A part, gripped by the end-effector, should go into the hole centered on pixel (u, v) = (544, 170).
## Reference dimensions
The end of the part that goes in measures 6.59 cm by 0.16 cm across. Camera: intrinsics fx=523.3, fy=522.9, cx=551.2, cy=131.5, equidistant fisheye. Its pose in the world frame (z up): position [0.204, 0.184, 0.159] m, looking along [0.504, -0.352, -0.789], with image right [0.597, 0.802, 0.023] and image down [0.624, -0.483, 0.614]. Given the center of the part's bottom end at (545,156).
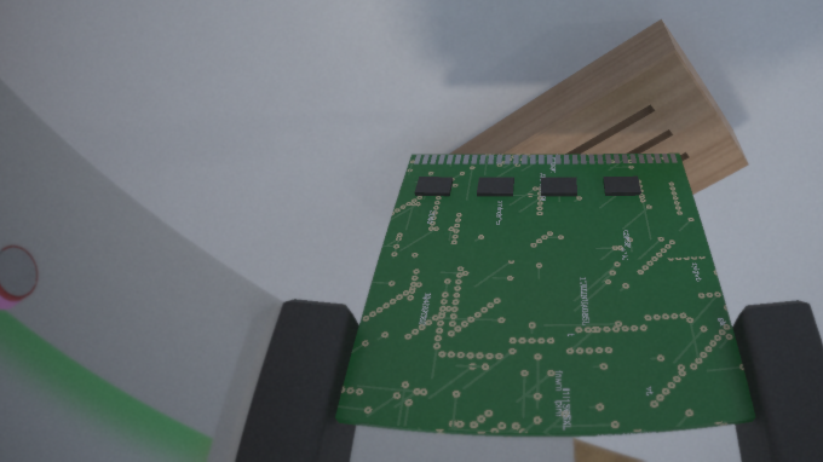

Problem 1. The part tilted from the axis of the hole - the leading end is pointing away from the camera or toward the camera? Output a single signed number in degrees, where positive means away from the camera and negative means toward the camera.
3
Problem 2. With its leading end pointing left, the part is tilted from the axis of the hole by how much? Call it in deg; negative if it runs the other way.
-1
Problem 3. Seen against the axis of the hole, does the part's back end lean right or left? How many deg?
Left, 1°
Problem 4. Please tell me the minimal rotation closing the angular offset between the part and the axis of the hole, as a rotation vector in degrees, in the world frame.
[1, 3, 0]
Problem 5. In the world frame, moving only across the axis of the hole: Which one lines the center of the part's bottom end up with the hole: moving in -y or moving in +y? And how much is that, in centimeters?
-y, 0.7 cm
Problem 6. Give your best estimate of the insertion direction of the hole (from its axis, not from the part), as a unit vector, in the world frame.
[0.00, 0.00, -1.00]
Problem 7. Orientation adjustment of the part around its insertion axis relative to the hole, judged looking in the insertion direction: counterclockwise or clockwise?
counterclockwise
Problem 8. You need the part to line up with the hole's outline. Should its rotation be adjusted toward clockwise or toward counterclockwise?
It should be adjusted toward counterclockwise.
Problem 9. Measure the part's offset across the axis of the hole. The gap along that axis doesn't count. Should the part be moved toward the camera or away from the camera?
away from the camera
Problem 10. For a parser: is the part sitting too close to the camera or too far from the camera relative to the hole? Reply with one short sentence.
It is too close to the camera.
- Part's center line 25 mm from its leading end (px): (545,230)
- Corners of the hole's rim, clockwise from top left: (452,218), (648,105), (653,111), (458,222)
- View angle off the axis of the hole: 42°
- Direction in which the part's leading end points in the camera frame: [-0.01, -0.57, 0.82]
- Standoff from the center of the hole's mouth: 0.7 cm
